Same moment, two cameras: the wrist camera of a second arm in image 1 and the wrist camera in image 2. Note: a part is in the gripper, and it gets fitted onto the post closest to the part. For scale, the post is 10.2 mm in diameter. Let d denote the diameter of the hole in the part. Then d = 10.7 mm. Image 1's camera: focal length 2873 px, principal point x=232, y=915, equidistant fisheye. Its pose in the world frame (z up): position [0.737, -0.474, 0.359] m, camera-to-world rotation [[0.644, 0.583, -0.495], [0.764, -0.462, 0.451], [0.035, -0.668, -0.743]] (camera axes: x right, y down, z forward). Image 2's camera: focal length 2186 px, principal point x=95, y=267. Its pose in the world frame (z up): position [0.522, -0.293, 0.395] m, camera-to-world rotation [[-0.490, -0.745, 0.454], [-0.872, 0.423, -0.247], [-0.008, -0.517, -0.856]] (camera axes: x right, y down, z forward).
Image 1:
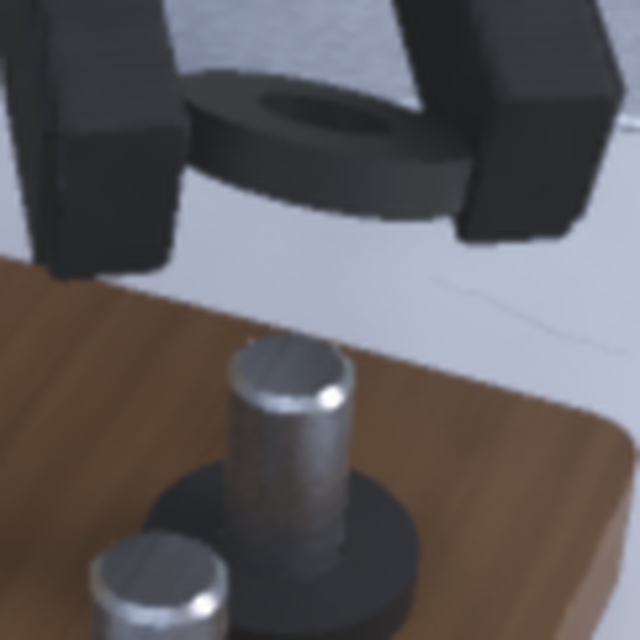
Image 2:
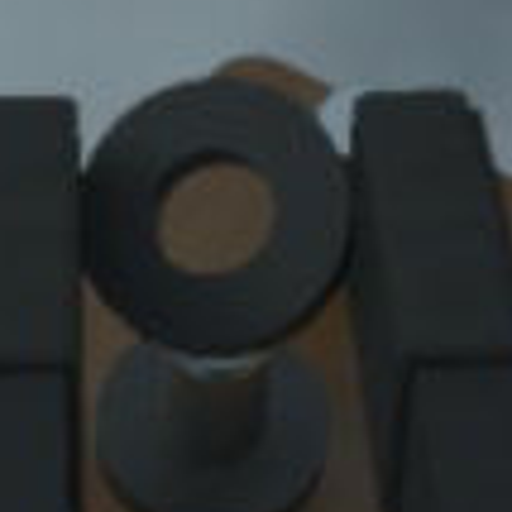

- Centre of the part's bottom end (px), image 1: x=311, y=173
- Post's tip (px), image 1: x=292, y=365
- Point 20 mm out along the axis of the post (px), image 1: x=304, y=154
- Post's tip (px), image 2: x=220, y=327
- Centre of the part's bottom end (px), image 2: x=220, y=225
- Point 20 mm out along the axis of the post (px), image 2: x=230, y=209
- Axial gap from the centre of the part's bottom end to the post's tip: 18.0 mm
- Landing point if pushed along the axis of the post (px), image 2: x=212, y=330
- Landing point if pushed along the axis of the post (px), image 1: x=299, y=362
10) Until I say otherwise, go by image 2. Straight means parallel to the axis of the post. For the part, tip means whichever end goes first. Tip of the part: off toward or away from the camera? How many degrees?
Away, 18°
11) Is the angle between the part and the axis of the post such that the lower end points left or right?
Right
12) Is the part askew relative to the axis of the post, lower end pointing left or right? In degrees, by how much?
12° right
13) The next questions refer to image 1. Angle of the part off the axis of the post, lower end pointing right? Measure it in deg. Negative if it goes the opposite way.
-9
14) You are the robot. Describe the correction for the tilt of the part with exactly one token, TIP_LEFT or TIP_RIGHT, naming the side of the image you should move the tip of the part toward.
TIP_RIGHT
